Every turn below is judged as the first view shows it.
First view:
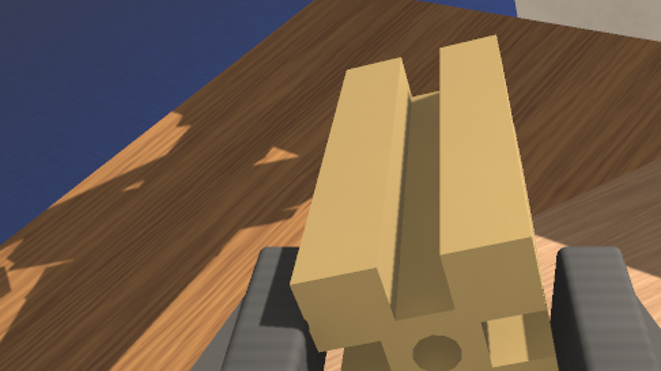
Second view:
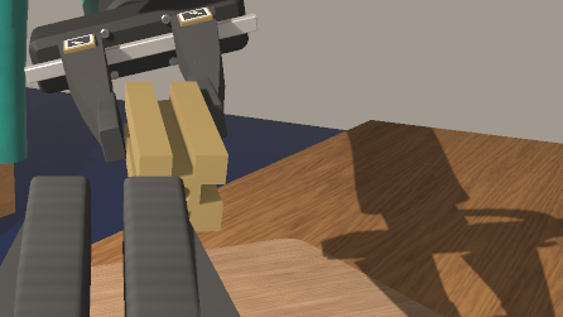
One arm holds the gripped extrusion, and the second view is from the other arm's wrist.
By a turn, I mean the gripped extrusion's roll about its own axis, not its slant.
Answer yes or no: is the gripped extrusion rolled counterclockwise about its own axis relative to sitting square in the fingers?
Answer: Yes
